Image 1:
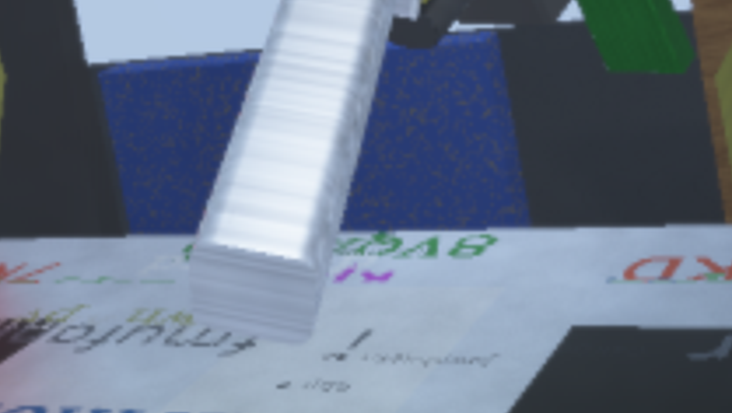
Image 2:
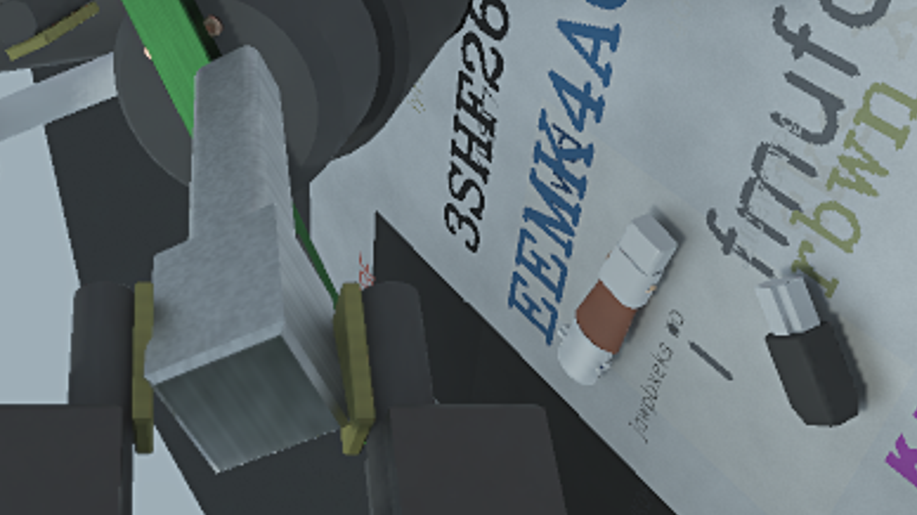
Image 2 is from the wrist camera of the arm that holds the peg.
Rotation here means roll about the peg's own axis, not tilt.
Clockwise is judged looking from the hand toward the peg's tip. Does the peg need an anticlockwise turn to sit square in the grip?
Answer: No
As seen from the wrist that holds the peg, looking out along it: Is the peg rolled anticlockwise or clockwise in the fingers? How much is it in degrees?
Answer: Anticlockwise, 29°
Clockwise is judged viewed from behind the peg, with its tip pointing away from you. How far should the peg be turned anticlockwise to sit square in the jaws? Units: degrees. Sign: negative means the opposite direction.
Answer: -29
